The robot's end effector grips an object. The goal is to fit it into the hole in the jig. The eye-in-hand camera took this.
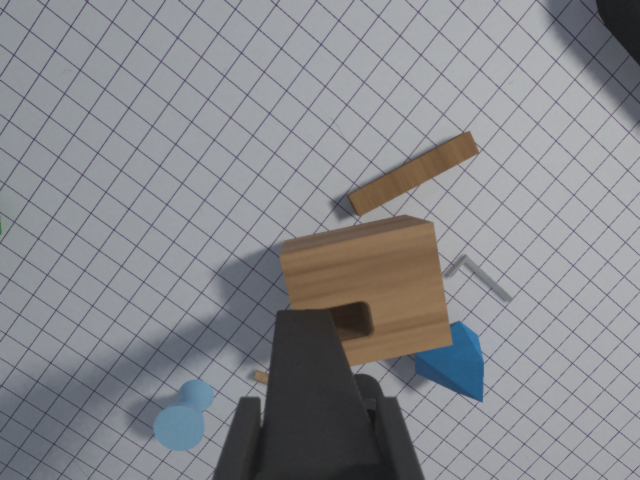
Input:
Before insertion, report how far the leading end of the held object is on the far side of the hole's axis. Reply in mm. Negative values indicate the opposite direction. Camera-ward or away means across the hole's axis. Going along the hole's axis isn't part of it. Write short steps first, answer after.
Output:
Tip at [303, 324], hole at [340, 324]
Gap along the axis ≈ 0.9 mm
Pushed straight in, it lands at [303, 323]
Its miss has a component of 5.8 px nearer to the camera
Scale that way ≈ 2.19 px/mm
Offset = 5.8 / 2.19 = 2.6 mm
Answer: -2.6
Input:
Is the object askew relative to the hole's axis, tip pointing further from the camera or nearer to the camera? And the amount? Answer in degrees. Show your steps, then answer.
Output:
Tip at [303, 324]
50 mm back along its center line: [309, 381]
If it were straight, that would be at [303, 388]
The difference has a component of 6.1 px nearer to the camera
At about 3.15 px/mm, that's 6.1 / 3.15 = 1.9 mm
Its rear end leans asin(1.9 / 50) = 2° that way, so its tip points further from the camera
Answer: 2° further
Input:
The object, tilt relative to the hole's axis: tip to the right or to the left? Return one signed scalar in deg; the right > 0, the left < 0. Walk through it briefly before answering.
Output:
Tip at [303, 324]
50 mm back along its center line: [309, 381]
If it were straight, that would be at [303, 388]
The difference has a component of 7.6 px to the right
At about 3.42 px/mm, that's 7.6 / 3.42 = 2.2 mm
Its rear end leans asin(2.2 / 50) = 3° that way, so its tip points to the left
Answer: -3
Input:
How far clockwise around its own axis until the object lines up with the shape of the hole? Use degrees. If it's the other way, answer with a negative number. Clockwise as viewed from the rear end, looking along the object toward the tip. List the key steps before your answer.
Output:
Across its tip, its midline runs from [276, 325] to [330, 323]
Matched to the hole, that would run from [277, 330] to [329, 318]
So it's rolled about 12° clockwise
Answer: -12
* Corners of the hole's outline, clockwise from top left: [307, 313], [366, 300], [373, 336], [315, 348]
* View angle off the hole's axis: 22°
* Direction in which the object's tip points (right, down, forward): [-0.08, -0.12, 0.99]
